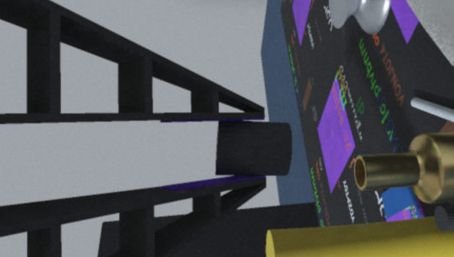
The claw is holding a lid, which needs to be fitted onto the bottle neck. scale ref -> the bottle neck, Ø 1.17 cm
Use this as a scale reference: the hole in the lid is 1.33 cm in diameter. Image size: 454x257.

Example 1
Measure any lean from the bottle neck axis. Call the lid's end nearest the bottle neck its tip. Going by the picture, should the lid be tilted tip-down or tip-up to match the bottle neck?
tip-up
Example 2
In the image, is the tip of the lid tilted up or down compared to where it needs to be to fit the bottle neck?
down
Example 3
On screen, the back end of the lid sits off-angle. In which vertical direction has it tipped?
Up
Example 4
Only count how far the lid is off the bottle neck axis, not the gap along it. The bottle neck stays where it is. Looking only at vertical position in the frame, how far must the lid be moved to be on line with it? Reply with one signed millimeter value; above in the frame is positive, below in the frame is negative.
-9.6 mm
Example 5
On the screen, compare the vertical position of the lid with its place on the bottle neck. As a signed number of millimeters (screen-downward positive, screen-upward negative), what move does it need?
+9.6 mm
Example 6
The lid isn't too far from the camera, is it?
Yes, it is.
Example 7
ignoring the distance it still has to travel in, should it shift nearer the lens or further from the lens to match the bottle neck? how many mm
nearer the lens, 13.8 mm
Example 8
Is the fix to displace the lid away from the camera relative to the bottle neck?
No
